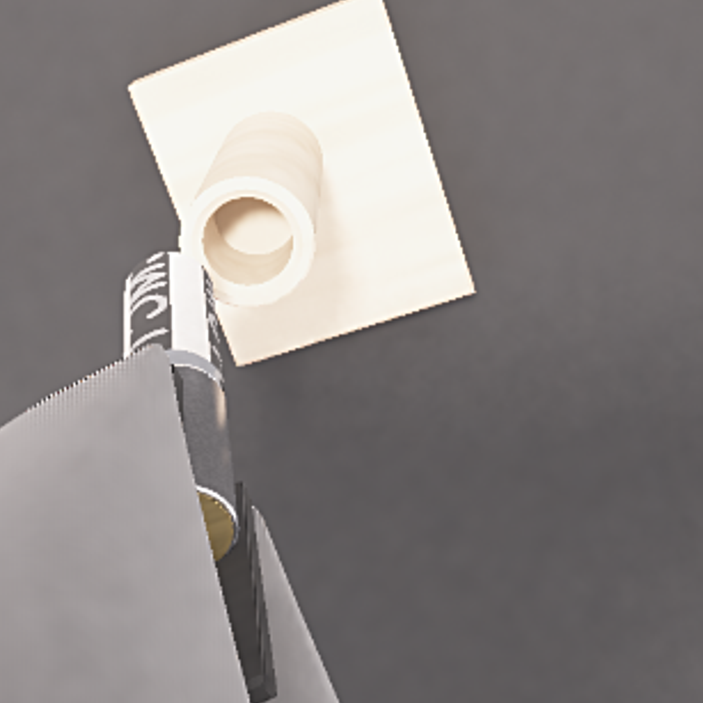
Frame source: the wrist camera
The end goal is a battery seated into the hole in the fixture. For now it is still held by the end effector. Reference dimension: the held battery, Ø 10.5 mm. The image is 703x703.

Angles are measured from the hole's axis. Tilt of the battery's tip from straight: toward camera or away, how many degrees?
Toward, 8.0°
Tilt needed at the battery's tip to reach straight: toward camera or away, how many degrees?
Away, 8.0°
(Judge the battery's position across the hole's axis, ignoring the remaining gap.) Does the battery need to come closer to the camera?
Yes.
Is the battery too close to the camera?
No.
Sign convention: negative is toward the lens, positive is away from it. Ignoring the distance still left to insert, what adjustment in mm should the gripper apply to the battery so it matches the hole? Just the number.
-6.4
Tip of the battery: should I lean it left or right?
Right.
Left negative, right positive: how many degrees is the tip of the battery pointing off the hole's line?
-12.4°
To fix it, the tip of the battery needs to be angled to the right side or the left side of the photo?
It needs to be angled to the right side.
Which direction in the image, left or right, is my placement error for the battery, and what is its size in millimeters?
Left, 6.8 mm
